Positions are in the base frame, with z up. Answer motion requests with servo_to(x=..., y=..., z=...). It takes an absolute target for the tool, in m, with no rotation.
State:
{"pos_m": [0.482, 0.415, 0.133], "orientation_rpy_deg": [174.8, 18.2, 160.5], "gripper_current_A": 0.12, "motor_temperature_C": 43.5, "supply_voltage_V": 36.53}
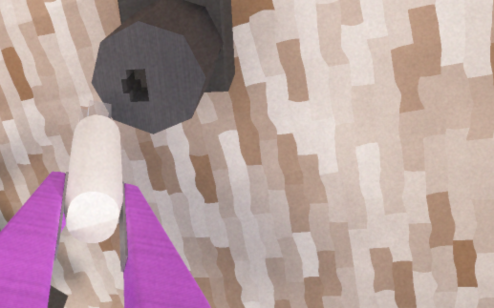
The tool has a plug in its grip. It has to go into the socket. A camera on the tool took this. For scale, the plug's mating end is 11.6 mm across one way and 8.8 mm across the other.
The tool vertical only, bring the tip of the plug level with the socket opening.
servo_to(x=0.482, y=0.415, z=0.103)
